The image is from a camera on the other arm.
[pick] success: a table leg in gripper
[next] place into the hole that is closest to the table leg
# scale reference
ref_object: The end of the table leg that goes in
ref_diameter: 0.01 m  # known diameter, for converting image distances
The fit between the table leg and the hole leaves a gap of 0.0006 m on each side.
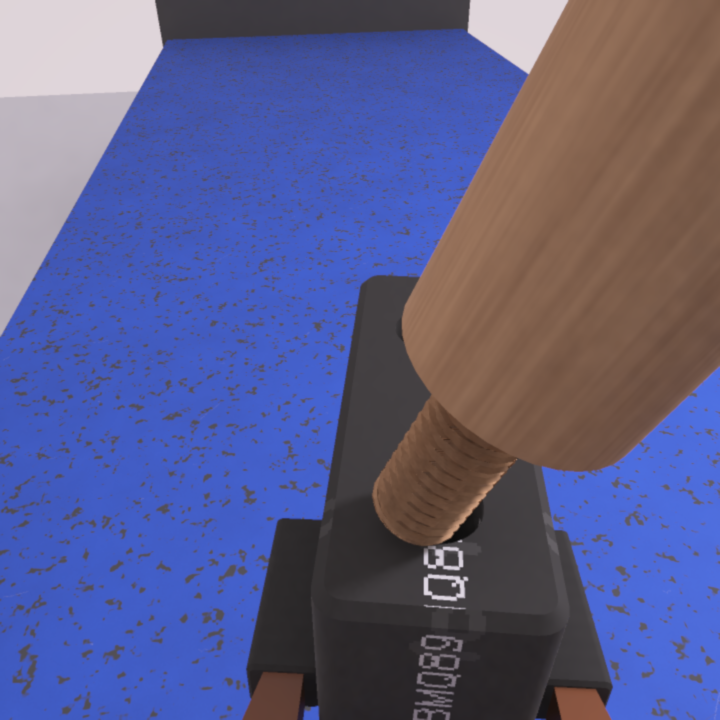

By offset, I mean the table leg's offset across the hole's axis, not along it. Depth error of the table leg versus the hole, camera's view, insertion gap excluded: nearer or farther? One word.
nearer
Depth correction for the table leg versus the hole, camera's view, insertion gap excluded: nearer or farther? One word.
farther
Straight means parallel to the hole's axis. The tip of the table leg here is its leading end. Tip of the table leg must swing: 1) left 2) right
2
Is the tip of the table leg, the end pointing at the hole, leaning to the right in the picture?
No
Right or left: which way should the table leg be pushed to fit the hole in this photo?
It should be pushed to the right.
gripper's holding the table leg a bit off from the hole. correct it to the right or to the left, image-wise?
to the right
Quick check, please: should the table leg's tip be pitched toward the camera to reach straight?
Yes
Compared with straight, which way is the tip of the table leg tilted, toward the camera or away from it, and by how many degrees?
Away from the camera, 6°
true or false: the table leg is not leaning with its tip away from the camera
false
